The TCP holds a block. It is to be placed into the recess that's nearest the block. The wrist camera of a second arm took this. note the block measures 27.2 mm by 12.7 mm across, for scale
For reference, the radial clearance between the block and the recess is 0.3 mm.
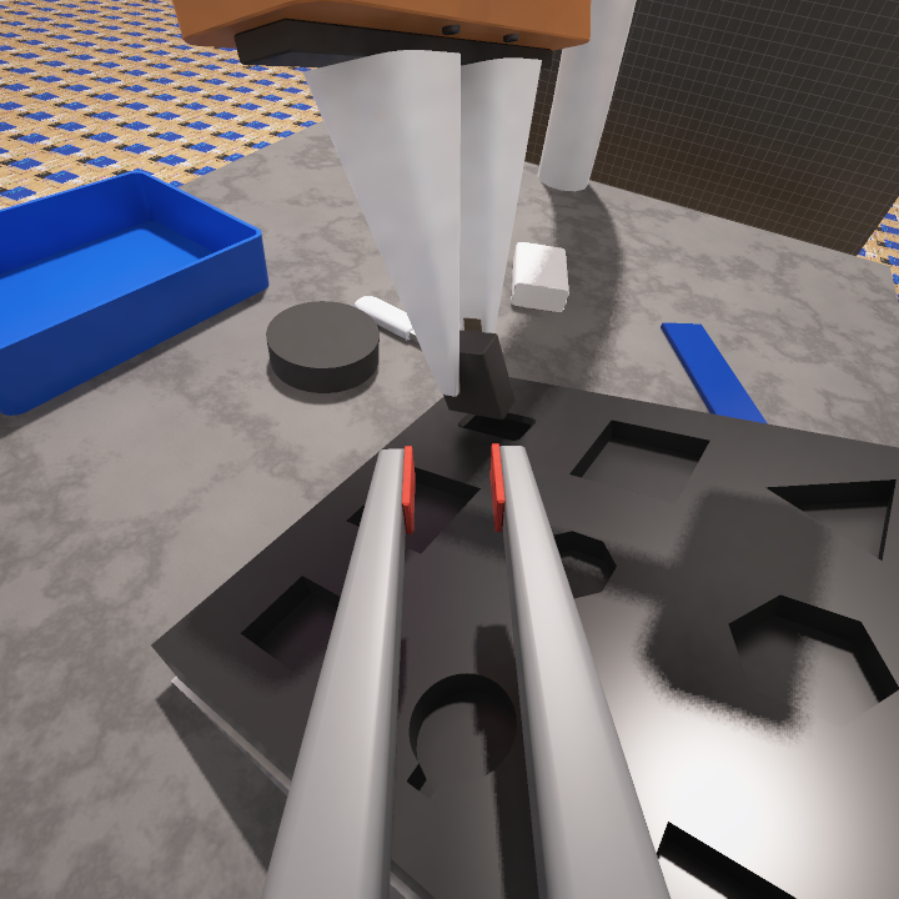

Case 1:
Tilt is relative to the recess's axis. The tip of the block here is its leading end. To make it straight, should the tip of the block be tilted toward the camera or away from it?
The tip should be tilted 9° toward the camera.

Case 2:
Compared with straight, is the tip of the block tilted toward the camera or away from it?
The tip is tilted 9° away from the camera.

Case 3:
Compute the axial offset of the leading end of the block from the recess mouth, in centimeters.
0.8 cm

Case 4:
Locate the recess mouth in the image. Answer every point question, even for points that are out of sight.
(496, 422)

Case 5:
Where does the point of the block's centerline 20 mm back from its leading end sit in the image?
(469, 369)

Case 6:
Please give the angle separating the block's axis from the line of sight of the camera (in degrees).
50°

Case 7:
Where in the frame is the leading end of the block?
(481, 405)

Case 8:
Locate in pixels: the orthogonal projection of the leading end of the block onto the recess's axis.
(493, 407)

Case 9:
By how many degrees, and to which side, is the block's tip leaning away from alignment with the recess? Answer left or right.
7 degrees, right

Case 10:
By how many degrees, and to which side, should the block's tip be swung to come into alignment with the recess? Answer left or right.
7 degrees, left

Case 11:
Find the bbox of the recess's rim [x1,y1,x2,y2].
[461, 408, 532, 438]

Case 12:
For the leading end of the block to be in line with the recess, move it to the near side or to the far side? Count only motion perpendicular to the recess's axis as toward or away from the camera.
Near side

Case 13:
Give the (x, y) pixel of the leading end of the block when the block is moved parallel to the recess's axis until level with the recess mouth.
(484, 420)

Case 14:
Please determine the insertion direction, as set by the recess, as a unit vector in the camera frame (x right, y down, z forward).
[0.18, 0.80, 0.58]

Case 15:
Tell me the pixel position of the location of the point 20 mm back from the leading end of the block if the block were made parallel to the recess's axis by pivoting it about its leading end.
(474, 363)

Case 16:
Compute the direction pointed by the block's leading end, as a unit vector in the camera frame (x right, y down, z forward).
[0.28, 0.67, 0.68]

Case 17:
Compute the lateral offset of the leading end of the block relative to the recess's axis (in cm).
0.6 cm
